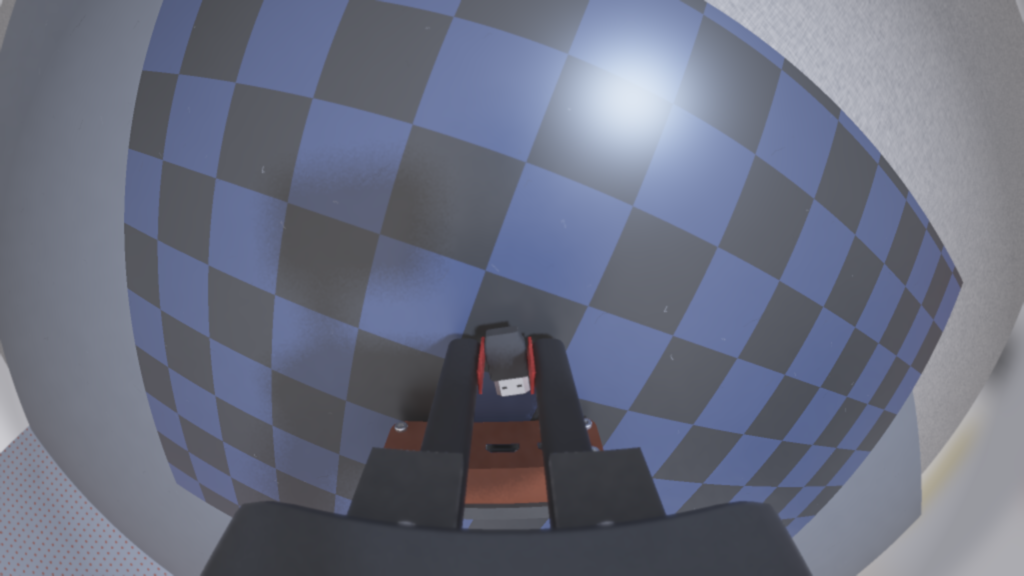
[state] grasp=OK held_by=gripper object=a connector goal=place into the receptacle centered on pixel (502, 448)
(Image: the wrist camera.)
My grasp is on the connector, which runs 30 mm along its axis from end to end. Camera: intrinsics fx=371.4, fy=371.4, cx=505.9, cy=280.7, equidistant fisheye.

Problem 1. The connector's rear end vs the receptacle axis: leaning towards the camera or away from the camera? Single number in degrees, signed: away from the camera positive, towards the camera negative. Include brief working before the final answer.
If it were straight, the connector would be seen about 53° from end-on
It's seen about 54° from end-on
Its rear end leans 54 - 53 = 1° away from the camera, so its tip points towards the camera
So: +1
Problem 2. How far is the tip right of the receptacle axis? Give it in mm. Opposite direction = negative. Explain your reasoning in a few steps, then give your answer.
Tip at [513, 391], receptacle at [502, 448]
Gap along the axis ≈ 25.1 mm
Pushed straight in, it lands at [514, 434]
Its miss has a component of 13.0 px right
Scale that way ≈ 2.22 px/mm
Offset = 13.0 / 2.22 = 5.9 mm
So: +5.9
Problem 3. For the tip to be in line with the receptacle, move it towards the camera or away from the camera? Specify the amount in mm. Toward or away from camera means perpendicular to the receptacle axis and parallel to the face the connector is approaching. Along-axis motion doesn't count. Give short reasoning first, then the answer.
Tip at [513, 391], receptacle at [502, 448]
Gap along the axis ≈ 25.1 mm
Pushed straight in, it lands at [514, 434]
Its miss has a component of 13.4 px away from the camera
Scale that way ≈ 1.51 px/mm
Offset = 13.4 / 1.51 = 8.9 mm
So: 8.9 mm towards
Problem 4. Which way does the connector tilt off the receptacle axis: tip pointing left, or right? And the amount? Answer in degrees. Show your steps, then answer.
Tip at [513, 391]
20 mm back along its center line: [505, 352]
If it were straight, that would be at [512, 351]
The difference has a component of 6.5 px left
At about 2.51 px/mm, that's 6.5 / 2.51 = 2.6 mm
Its rear end leans asin(2.6 / 20) = 7° that way, so its tip points right
So: 7° right
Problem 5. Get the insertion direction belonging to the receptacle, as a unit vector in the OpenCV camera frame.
[0.04, 0.94, 0.34]
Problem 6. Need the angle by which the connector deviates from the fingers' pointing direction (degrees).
91
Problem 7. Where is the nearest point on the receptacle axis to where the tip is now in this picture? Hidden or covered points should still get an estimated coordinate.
[499, 405]
